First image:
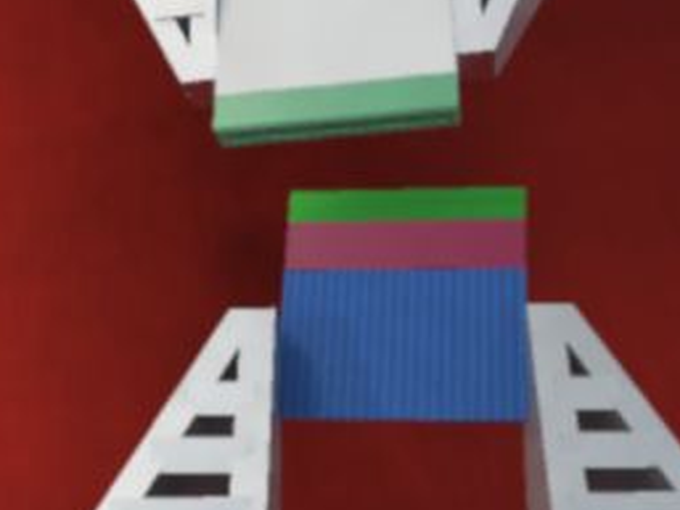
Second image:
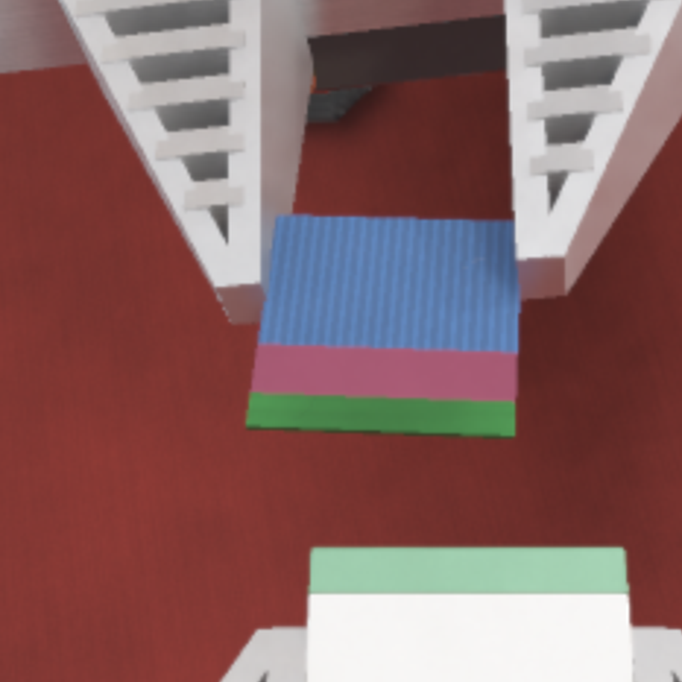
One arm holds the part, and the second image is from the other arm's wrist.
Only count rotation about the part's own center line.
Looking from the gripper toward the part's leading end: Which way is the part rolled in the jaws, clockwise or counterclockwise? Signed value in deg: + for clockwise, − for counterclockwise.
-6
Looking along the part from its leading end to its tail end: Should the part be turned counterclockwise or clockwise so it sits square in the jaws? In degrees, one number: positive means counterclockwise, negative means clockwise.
6
